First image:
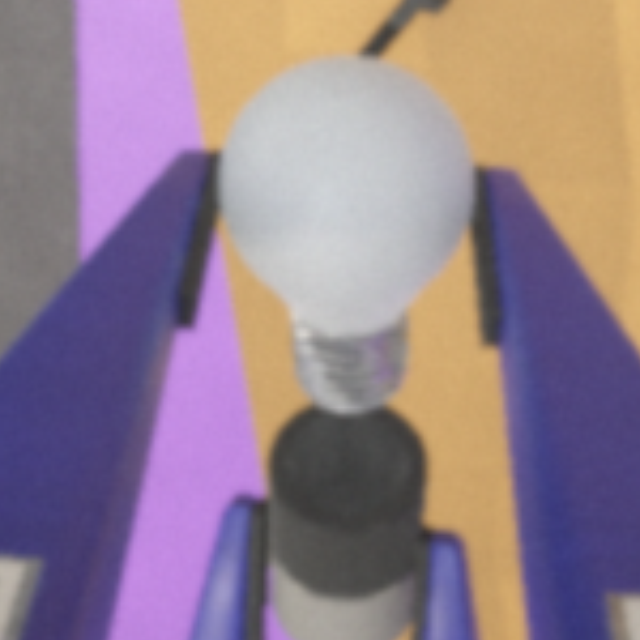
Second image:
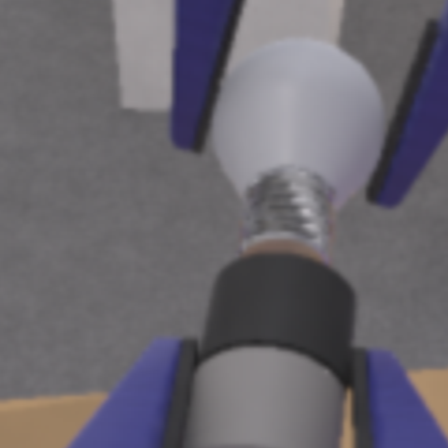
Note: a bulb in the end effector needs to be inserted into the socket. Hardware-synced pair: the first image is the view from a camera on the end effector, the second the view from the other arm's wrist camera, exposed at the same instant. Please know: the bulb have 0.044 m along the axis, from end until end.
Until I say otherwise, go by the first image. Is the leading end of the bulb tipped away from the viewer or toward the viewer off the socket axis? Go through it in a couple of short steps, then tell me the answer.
Leading end at [351, 369]
30 mm back along its center line: [346, 187]
If it were straight, that would be at [356, 196]
The difference has a component of 8.7 px away from the viewer
At about 6.72 px/mm, that's 8.7 / 6.72 = 1.3 mm
Its rear end leans asin(1.3 / 30) = 2° that way, so its leading end points toward the viewer
Answer: Toward
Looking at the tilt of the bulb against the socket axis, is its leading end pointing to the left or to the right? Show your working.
Leading end at [351, 369]
30 mm back along its center line: [346, 187]
If it were straight, that would be at [356, 196]
The difference has a component of 9.9 px to the left
At about 9.26 px/mm, that's 9.9 / 9.26 = 1.1 mm
Its rear end leans asin(1.1 / 30) = 2° that way, so its leading end points to the right
Answer: Right
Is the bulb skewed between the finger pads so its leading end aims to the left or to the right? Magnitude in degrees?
3° right
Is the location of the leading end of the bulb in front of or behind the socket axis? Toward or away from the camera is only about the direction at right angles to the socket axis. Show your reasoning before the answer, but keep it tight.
The first image: leading end at [351, 369], socket at [348, 461]
The second image: leading end at [283, 268], socket at [285, 297]
Let g be the gap along the axis, d the offset away from the first image's camera, and s the offset to the right in the first image
s ≈ 0.0 mm
In the first image it looks 10.7 mm out along the axis: 0.56 g + 0.83 d = 10.7
In the second image it looks 4.1 mm out along the axis: 0.78 g - 0.62 d - 0.1 s = 4.1
Solving: g = 10.1 mm, d = 6.1 mm
Answer: Behind
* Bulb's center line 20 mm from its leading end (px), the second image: [293, 172]
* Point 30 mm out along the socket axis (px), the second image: [310, 143]
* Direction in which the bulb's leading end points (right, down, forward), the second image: [-0.05, 0.73, -0.68]
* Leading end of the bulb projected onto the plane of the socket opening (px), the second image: [274, 323]
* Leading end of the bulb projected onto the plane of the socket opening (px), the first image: [349, 419]
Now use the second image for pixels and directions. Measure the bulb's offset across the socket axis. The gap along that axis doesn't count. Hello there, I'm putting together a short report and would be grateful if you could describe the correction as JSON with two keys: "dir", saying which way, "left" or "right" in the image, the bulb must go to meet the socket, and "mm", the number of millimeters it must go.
{"dir": "right", "mm": 0.9}
